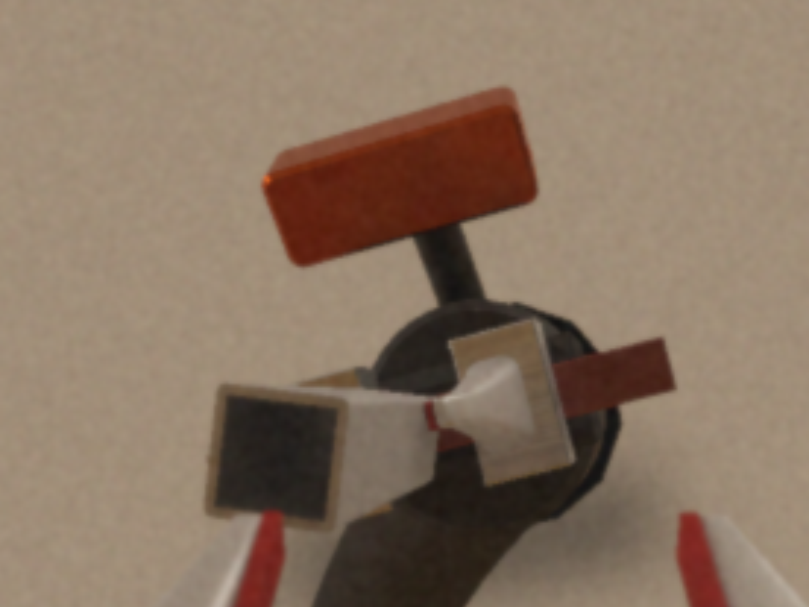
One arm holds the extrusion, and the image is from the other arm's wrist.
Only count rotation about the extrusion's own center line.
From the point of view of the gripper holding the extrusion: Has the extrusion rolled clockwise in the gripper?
no

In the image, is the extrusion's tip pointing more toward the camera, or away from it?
toward
